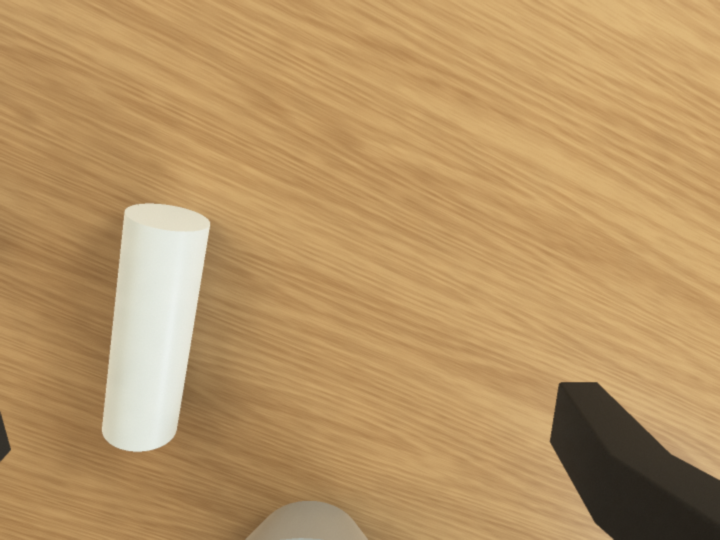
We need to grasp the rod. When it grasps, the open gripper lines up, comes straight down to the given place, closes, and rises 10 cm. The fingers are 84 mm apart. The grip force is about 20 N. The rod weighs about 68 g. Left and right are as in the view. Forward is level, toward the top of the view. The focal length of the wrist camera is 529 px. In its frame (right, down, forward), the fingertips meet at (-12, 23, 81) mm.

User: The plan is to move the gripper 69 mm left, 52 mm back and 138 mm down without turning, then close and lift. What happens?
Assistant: It's held firmly, and lifts cleanly.

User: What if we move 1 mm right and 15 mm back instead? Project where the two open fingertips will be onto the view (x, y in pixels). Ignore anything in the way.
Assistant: (34, 500) and (549, 491)
